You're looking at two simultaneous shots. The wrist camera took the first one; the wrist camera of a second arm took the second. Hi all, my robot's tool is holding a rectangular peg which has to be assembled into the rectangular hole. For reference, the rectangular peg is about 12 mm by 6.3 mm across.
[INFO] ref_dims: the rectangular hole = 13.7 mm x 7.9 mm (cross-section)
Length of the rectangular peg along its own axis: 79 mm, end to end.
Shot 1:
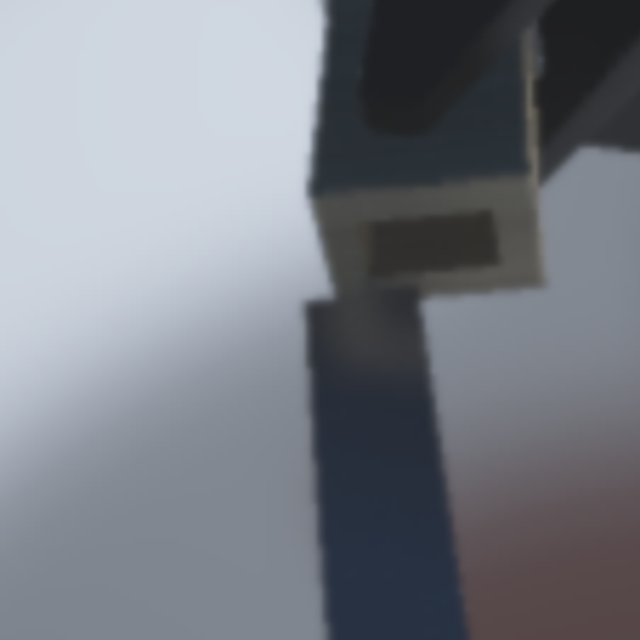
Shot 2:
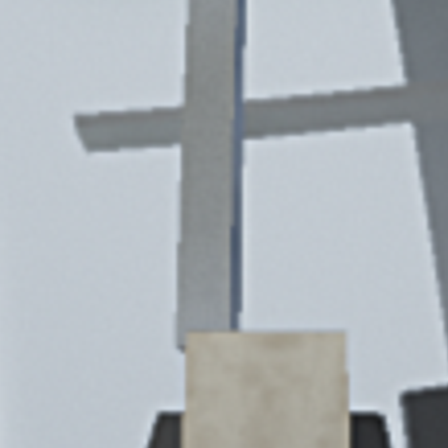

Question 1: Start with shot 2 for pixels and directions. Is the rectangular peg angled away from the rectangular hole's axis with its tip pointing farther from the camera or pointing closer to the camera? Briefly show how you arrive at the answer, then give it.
Tip at x=209, y=356
30 mm back along its center line: x=214, y=120
If it were straight, that would be at x=215, y=129
The difference has a component of 10.2 px closer to the camera
At about 3.08 px/mm, that's 10.2 / 3.08 = 3.3 mm
Its back end leans asin(3.3 / 30) = 6° that way, so its tip points farther from the camera
So: Farther

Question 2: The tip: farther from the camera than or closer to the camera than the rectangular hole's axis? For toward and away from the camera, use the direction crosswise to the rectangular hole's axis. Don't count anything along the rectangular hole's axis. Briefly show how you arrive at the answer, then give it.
Shot 2: tip at x=209, y=356, rectangular hole at x=270, y=350
Shot 1: tip at x=364, y=308, rectangular hole at x=429, y=244
Let g be the gap along the axis, d the offset away from shot 2's camera, and s the offset to the right in shot 2
s ≈ -7.1 mm
In shot 2 it looks -0.9 mm out along the axis: 0.98 g - 0.2 d - 0.01 s = -0.9
In shot 1 it looks -6.7 mm across the axis (right is positive): -0.98 d - 0.21 s = -6.7
Solving: g = 0.7 mm, d = 8.4 mm
So: Farther

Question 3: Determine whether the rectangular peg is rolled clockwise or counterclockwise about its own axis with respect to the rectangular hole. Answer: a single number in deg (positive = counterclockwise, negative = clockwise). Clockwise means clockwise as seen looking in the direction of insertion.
-3

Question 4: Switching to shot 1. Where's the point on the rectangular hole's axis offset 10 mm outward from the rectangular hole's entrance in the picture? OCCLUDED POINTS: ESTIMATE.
x=428, y=317

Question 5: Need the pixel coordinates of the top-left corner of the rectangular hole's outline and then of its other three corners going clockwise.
x=355, y=222, x=492, y=209, x=501, y=265, x=368, y=278

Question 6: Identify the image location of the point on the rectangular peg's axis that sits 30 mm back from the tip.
x=388, y=543

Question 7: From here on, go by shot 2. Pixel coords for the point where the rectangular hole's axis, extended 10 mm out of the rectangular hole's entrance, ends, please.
x=271, y=266

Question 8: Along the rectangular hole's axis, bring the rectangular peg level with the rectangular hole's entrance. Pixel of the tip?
x=208, y=362

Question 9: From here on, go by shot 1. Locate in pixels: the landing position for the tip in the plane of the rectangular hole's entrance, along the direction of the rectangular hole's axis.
x=364, y=303
